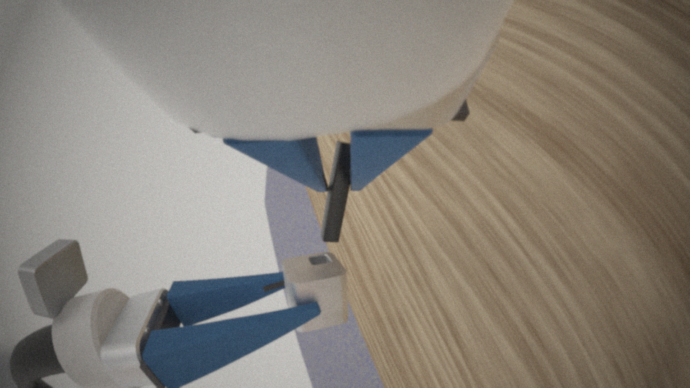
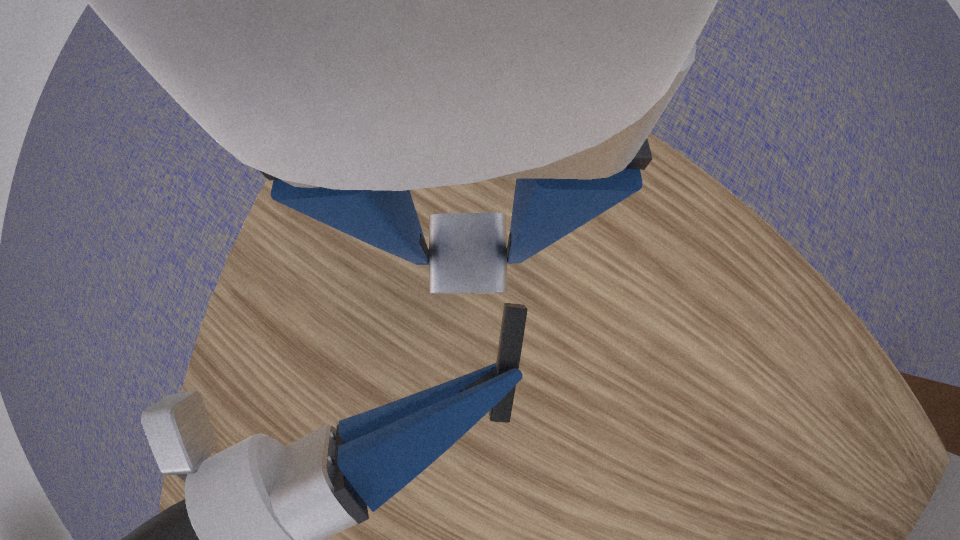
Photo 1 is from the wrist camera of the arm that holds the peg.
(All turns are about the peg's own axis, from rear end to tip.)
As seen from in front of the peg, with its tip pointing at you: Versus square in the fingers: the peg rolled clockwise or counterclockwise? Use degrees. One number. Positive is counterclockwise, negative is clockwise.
-17
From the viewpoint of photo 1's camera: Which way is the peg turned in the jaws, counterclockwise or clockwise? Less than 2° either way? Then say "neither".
Counterclockwise
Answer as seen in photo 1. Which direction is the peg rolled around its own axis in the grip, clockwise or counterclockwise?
Counterclockwise
